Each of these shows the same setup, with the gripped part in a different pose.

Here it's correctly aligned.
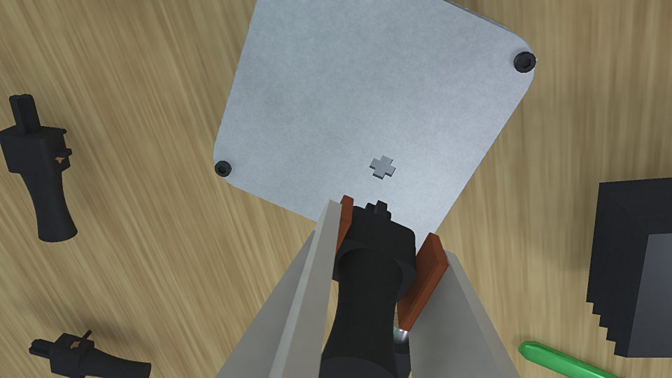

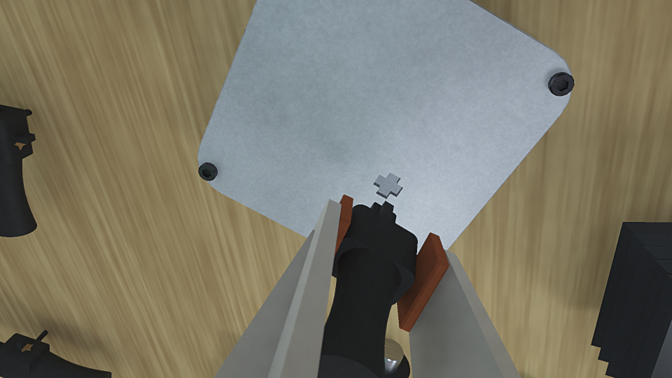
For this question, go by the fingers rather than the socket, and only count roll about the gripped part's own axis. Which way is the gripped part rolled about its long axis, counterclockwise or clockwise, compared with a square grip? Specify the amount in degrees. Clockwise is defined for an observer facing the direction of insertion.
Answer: clockwise, 6°
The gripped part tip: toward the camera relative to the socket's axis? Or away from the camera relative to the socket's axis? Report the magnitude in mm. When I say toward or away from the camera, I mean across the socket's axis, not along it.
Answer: away, 1.5 mm
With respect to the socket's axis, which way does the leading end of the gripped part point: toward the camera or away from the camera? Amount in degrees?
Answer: 0°
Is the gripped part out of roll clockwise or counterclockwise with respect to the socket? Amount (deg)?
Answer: clockwise, 1°
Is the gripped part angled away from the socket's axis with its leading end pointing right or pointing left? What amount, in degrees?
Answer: right, 4°

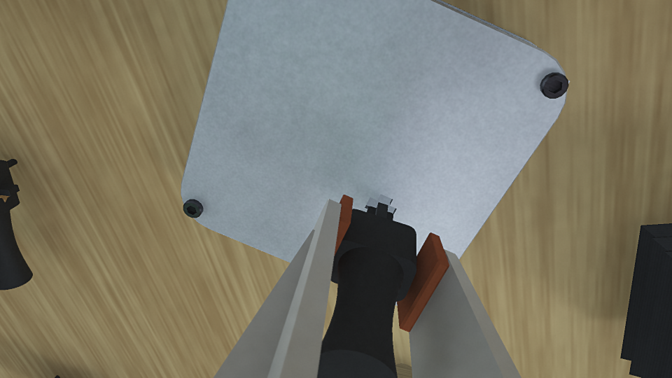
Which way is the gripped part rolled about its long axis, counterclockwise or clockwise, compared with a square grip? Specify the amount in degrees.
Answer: counterclockwise, 8°
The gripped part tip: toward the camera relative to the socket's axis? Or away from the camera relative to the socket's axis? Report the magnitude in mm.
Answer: away, 0.3 mm
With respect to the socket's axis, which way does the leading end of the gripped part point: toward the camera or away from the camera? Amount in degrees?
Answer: away, 2°
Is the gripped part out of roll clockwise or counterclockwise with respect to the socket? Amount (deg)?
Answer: counterclockwise, 7°
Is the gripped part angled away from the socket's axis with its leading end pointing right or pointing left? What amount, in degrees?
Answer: right, 1°

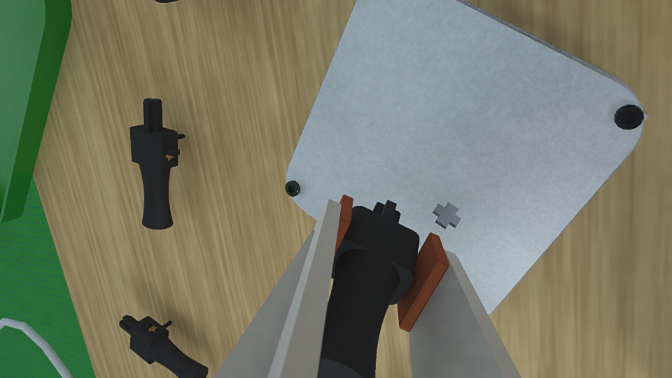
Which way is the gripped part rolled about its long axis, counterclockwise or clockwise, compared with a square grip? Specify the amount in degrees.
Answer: counterclockwise, 1°
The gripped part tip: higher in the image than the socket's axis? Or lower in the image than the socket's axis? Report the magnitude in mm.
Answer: higher, 5.9 mm
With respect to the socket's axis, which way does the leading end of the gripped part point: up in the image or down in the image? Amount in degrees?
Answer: up, 10°
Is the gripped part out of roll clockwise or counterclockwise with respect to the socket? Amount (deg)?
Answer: counterclockwise, 1°
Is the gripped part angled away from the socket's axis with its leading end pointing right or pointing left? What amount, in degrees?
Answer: left, 14°

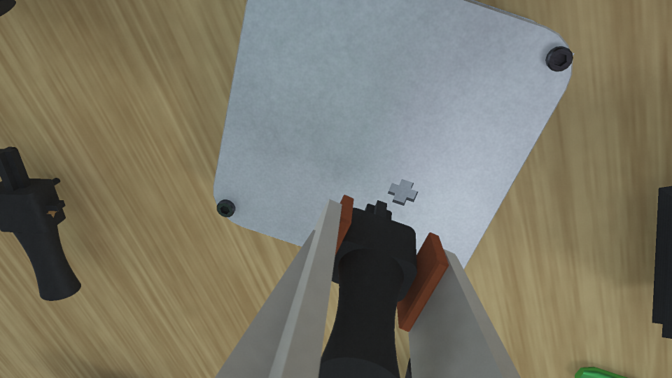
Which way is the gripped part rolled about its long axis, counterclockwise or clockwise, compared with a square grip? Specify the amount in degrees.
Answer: counterclockwise, 5°
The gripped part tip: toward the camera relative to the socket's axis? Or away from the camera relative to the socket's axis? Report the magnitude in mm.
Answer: away, 0.7 mm
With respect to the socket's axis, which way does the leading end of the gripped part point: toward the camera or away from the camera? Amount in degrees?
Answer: 0°
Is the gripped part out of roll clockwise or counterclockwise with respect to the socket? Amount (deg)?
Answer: clockwise, 1°
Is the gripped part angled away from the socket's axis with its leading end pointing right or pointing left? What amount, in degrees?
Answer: 0°

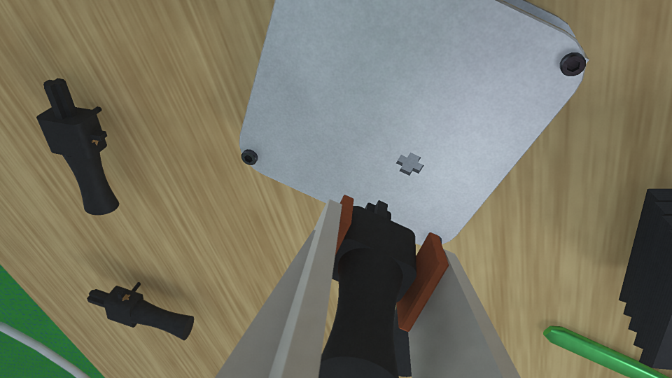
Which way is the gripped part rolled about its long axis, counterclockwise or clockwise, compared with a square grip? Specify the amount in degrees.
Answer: clockwise, 1°
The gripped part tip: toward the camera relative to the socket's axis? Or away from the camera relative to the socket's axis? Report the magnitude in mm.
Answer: toward, 0.4 mm
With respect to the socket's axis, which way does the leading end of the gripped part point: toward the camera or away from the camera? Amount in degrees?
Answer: away, 11°
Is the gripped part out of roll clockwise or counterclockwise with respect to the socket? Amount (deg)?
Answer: clockwise, 1°
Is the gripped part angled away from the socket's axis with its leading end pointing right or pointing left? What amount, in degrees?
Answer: left, 4°

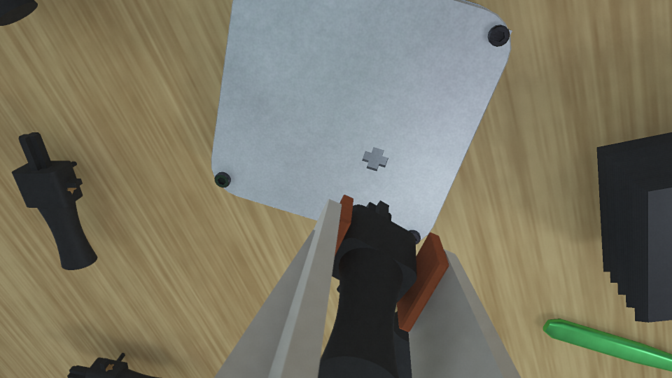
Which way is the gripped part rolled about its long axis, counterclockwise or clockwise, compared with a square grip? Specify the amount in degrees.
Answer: clockwise, 7°
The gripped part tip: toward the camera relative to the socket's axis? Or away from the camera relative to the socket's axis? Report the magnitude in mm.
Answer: away, 1.6 mm
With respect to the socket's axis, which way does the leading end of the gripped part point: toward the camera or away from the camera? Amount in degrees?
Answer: 0°
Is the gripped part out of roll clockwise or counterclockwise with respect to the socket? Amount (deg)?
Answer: clockwise, 14°
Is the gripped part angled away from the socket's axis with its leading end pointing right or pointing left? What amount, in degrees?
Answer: 0°

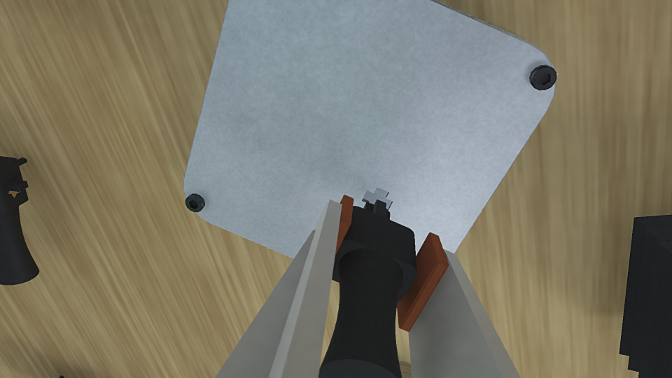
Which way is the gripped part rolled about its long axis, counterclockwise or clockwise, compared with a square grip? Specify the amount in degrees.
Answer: 0°
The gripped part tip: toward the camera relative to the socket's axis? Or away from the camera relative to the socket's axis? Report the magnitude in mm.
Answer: toward, 0.1 mm
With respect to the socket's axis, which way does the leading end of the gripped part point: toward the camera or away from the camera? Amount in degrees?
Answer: toward, 2°
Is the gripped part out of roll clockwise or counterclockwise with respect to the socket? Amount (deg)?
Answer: clockwise, 1°
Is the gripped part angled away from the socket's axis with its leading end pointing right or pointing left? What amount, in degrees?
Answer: left, 2°
